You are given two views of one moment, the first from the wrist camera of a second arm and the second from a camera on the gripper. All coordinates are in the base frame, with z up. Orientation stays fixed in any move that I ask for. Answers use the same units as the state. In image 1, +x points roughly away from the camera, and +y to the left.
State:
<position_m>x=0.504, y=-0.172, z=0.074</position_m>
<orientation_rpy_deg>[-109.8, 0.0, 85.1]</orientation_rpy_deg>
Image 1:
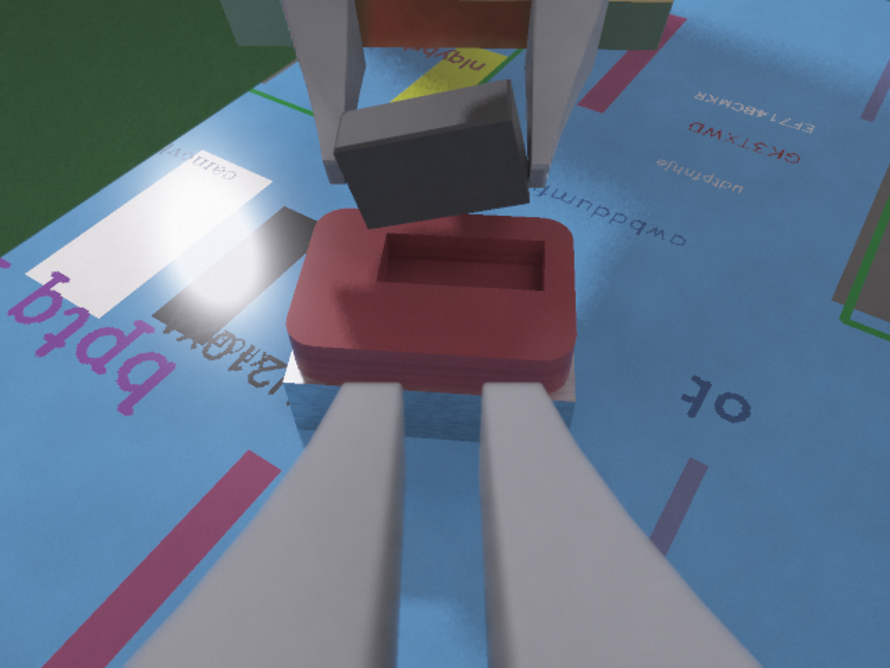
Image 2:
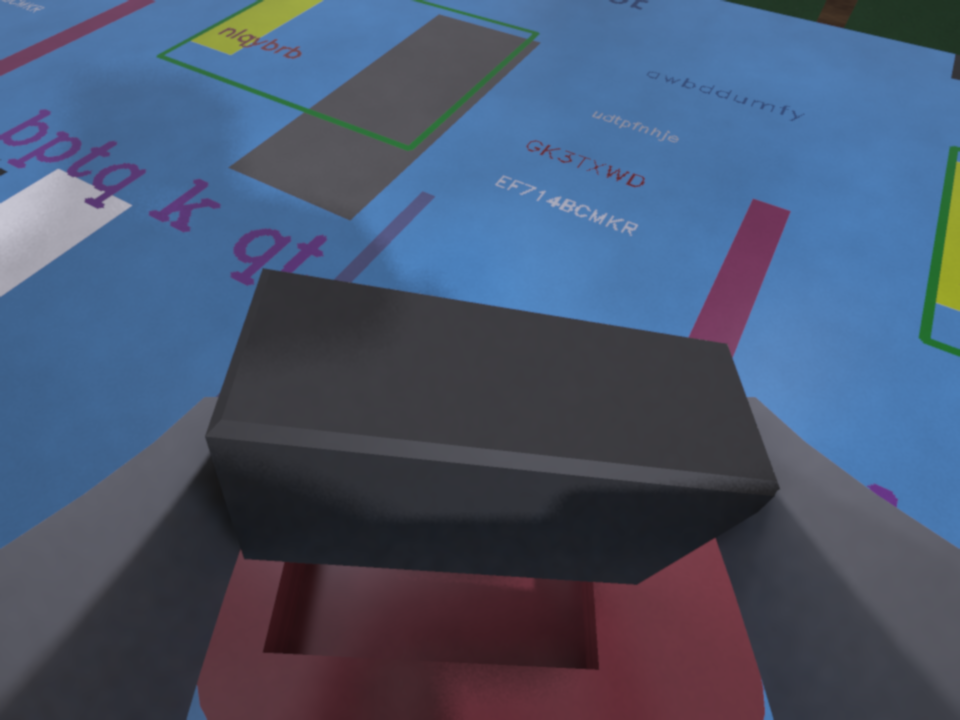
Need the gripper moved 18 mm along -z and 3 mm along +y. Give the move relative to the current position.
x=0.000, y=0.003, z=-0.018
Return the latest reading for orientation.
[-109.8, 0.0, 85.1]
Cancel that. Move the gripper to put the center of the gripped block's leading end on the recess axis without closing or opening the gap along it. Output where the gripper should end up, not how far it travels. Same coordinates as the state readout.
x=0.507, y=-0.176, z=0.074
